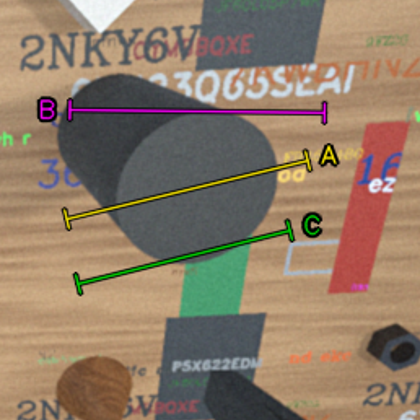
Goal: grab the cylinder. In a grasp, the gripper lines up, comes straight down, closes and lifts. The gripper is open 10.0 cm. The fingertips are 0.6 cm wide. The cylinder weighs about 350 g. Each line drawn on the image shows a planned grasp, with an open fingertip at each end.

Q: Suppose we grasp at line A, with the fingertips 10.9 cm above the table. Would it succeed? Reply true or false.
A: true
